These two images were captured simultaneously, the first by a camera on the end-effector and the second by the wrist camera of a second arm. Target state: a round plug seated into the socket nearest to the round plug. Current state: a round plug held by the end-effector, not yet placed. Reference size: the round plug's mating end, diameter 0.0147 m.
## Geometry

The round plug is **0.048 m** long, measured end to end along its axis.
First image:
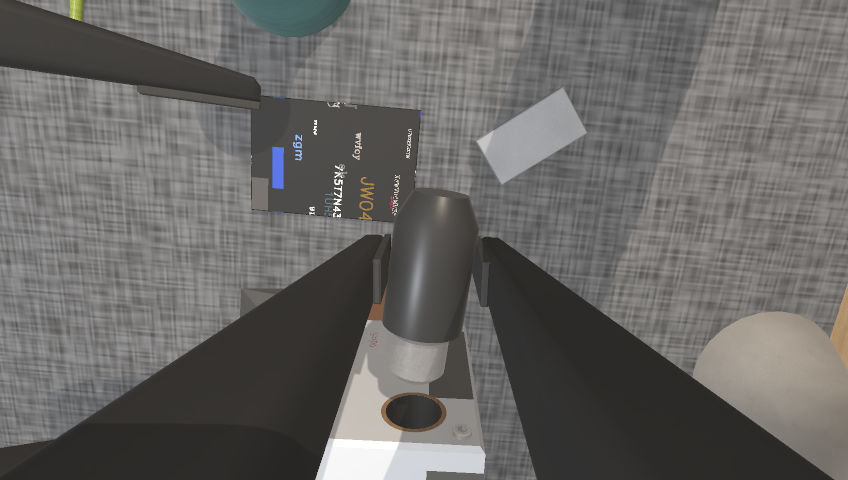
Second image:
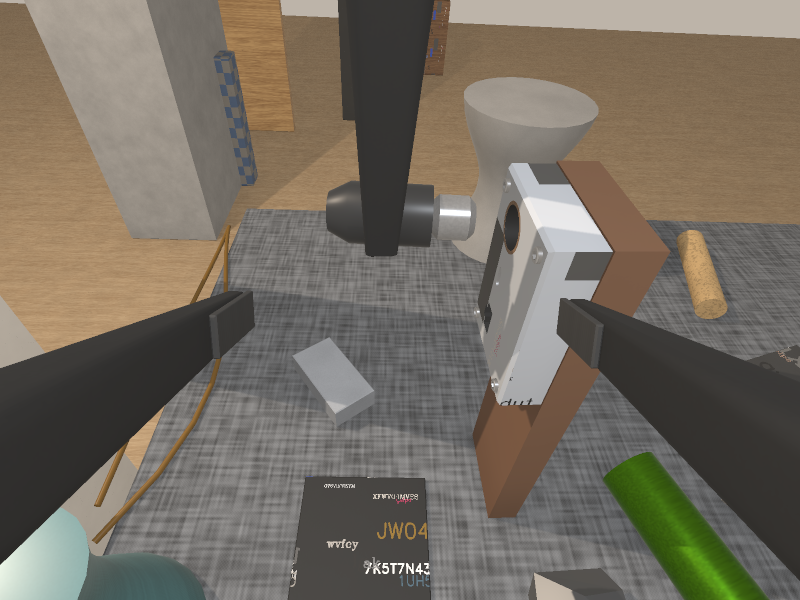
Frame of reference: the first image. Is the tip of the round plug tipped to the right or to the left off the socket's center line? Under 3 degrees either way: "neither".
left

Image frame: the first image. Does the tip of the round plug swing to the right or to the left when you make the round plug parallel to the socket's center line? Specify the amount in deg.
6 degrees right

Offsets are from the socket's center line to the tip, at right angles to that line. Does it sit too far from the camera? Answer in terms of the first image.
No.

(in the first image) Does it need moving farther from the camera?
Yes.

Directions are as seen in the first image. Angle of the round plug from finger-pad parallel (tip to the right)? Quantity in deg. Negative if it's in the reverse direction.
-7
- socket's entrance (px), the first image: [413, 411]
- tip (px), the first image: [414, 373]
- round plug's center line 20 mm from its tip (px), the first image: [425, 302]
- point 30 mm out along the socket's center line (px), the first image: [417, 309]
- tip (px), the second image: [473, 218]
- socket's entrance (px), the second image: [511, 227]
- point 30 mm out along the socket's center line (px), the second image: [422, 227]
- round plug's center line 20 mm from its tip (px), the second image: [413, 215]
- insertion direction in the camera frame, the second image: [1.00, -0.01, 0.07]
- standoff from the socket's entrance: 0.013 m
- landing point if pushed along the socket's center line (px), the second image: [514, 219]
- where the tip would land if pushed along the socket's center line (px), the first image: [413, 419]

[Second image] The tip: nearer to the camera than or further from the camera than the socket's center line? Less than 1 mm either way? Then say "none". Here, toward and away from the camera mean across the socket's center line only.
nearer

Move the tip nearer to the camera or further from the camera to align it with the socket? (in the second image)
further
